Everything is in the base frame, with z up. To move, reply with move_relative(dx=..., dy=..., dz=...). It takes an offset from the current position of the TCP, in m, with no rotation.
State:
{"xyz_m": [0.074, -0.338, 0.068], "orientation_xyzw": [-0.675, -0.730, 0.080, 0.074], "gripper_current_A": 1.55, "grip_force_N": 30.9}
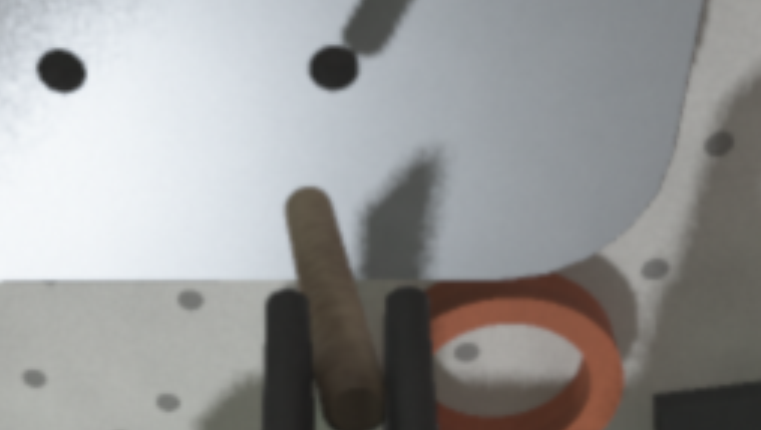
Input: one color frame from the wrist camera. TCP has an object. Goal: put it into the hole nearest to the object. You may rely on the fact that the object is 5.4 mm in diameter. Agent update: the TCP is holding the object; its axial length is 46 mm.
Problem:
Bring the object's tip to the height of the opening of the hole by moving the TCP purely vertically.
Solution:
move_relative(dx=0.000, dy=0.000, dz=-0.018)
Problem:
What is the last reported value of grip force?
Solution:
30.9 N
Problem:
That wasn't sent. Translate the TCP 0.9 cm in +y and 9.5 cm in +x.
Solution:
move_relative(dx=0.095, dy=0.009, dz=0.000)
